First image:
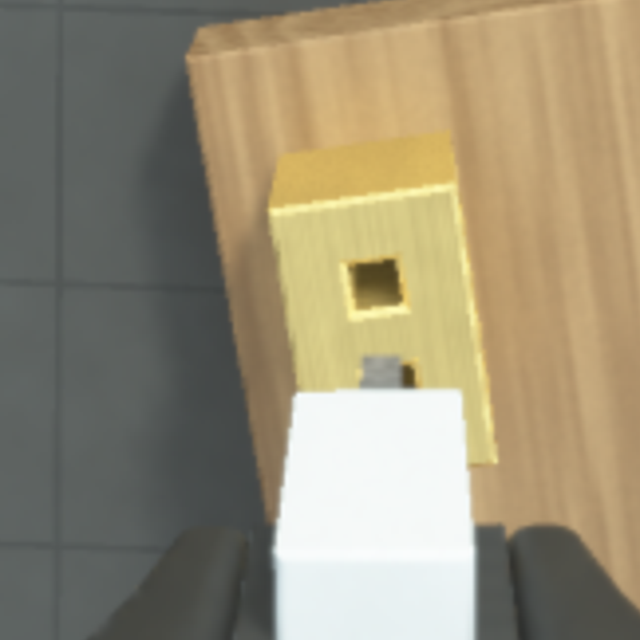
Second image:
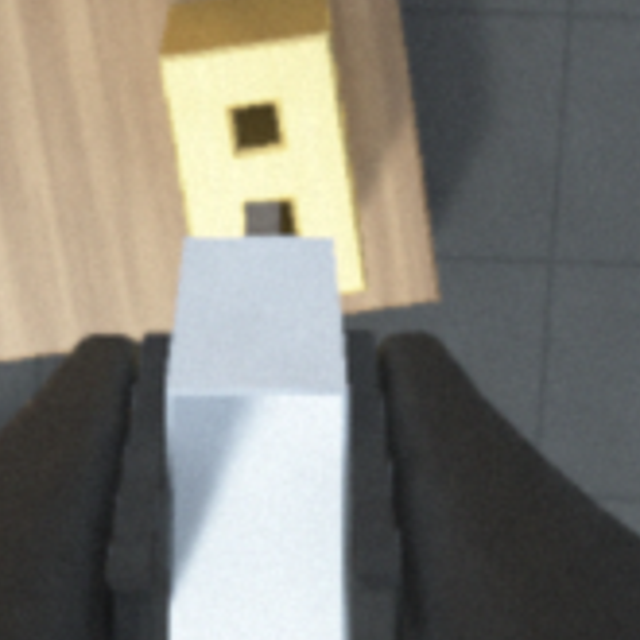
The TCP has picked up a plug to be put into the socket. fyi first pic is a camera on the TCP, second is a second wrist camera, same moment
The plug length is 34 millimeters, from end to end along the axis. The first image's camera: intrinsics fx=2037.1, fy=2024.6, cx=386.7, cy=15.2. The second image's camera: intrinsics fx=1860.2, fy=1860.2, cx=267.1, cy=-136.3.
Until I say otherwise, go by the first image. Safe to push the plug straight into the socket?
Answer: Not yet. Turn the plug 8 degrees counterclockwise, as seen from its rear end. Then slide it straight in.
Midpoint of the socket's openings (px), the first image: [383, 340]
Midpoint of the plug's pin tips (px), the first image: [381, 433]
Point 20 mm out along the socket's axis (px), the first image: [381, 455]
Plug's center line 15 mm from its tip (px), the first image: [379, 541]
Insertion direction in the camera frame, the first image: [0.01, -0.20, 0.98]
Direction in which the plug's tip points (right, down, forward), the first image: [0.01, -0.20, 0.98]
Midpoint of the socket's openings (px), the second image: [264, 177]
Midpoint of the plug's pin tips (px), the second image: [262, 271]
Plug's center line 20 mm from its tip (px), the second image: [260, 413]
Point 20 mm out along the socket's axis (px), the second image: [262, 285]
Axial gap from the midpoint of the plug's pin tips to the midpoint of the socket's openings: 17.1 mm
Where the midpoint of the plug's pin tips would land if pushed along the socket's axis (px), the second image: [264, 180]
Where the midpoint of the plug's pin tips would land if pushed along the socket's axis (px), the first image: [383, 336]

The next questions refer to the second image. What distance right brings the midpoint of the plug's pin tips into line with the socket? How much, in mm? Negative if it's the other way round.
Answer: 0.0

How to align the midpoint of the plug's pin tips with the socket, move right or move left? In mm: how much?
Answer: 0.0 mm
